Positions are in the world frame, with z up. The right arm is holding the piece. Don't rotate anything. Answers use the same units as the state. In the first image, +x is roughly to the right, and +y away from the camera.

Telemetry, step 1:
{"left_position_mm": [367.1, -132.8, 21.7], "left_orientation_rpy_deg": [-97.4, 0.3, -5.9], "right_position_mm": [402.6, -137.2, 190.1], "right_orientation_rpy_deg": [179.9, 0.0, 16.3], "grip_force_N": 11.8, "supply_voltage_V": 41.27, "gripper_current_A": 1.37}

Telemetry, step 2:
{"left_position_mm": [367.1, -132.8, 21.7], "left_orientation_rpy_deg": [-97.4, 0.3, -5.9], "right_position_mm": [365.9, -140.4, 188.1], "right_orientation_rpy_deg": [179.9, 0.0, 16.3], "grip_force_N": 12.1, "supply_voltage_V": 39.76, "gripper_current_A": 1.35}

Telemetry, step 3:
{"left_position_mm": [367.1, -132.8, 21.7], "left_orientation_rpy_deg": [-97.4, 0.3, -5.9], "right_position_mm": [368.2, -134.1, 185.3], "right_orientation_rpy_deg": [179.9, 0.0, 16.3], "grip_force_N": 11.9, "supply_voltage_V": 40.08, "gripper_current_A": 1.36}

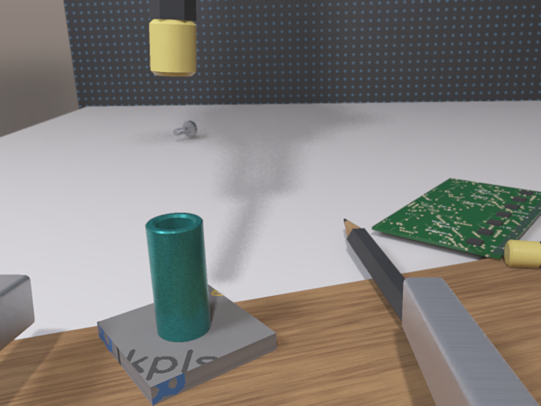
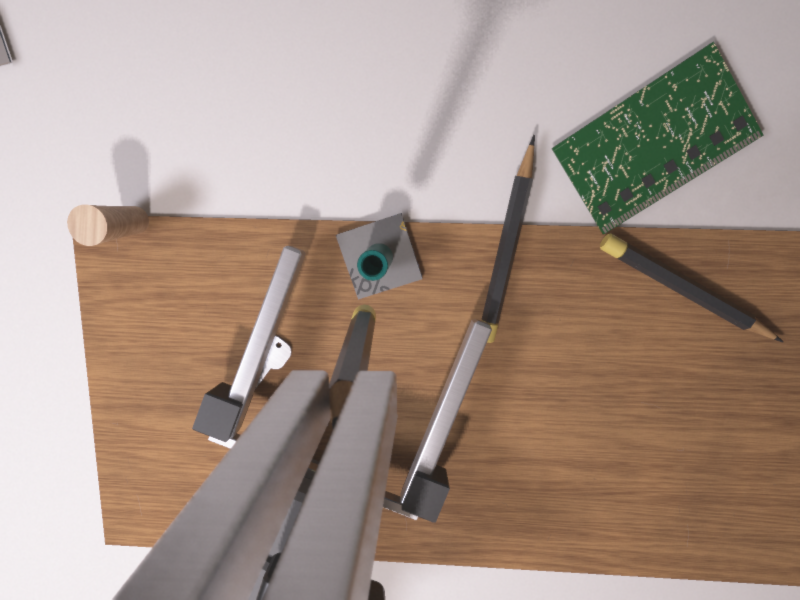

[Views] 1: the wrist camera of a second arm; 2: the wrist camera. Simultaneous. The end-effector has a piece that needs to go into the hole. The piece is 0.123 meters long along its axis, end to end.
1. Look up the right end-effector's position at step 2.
[365.9, -140.4, 188.1]

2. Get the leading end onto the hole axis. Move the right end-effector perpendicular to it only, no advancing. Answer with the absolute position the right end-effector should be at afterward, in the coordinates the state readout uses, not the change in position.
[362.5, -117.8, 185.3]

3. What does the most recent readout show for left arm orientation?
[-97.4, 0.3, -5.9]

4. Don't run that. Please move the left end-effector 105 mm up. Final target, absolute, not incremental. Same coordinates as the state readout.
[367.1, -132.8, 126.7]
